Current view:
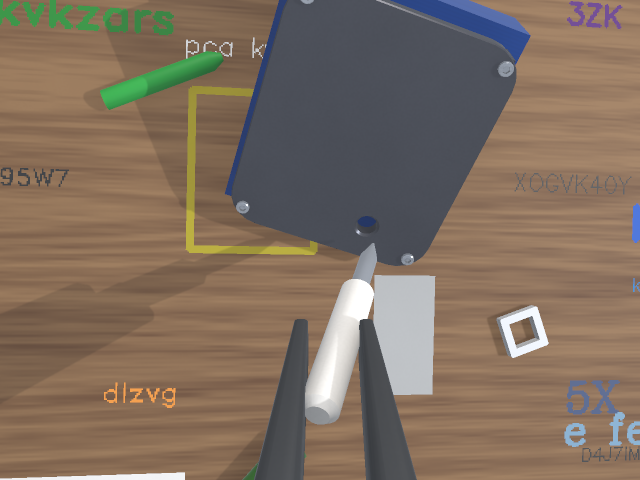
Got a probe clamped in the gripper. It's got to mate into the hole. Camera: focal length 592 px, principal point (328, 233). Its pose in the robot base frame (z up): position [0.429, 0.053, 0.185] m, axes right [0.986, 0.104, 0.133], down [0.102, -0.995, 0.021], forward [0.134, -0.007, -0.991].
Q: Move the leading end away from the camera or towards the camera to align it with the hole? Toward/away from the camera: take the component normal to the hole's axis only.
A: Towards

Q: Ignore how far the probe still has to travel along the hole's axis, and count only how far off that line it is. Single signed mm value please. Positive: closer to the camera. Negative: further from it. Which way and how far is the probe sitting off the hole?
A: -2.2

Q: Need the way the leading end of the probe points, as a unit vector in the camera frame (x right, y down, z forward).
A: [0.24, -0.53, 0.81]

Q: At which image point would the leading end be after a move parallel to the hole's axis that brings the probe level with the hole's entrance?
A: (372, 231)

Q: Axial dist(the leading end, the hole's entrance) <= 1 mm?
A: No

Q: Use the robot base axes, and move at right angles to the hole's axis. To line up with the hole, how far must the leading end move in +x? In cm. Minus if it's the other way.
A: -0.26

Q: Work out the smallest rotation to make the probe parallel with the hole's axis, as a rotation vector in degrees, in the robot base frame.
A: [-2, 9, 6]

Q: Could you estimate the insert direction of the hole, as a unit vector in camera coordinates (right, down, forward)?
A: [0.05, -0.54, 0.84]

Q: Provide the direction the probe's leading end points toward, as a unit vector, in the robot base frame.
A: [0.29, 0.55, -0.79]

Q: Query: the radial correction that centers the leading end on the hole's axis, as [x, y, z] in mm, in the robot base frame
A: [-2.6, 1.5, 0.7]

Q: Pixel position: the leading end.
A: (373, 244)

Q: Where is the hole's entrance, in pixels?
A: (366, 226)

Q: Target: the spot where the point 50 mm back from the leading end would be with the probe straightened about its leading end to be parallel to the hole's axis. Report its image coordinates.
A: (375, 347)

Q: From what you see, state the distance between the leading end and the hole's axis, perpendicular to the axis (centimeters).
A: 0.31 cm
